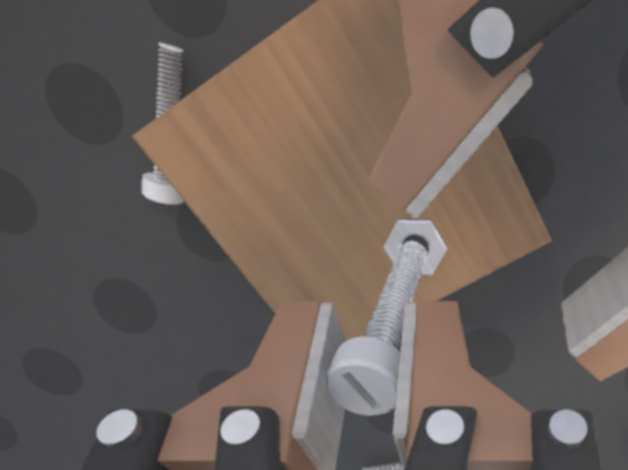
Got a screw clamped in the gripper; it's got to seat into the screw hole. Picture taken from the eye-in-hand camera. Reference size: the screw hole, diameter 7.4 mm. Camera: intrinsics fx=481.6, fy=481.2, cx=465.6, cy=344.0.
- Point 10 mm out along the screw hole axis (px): [411, 261]

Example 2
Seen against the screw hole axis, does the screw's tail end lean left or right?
Left
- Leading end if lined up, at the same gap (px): [405, 278]
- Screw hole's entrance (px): [414, 249]
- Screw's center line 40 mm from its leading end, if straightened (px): [387, 337]

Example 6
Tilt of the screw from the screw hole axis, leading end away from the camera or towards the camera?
Towards

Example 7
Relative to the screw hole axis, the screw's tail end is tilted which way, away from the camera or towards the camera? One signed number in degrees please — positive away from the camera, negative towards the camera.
11
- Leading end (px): [413, 253]

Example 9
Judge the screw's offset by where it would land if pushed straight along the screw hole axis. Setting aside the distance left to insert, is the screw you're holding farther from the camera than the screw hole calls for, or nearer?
Nearer
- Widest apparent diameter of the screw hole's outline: 28 px
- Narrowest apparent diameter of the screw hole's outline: 27 px
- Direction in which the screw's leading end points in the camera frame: [0.09, -0.62, 0.78]
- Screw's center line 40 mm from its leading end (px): [367, 376]
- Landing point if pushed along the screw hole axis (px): [421, 226]
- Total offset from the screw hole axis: 6.2 mm
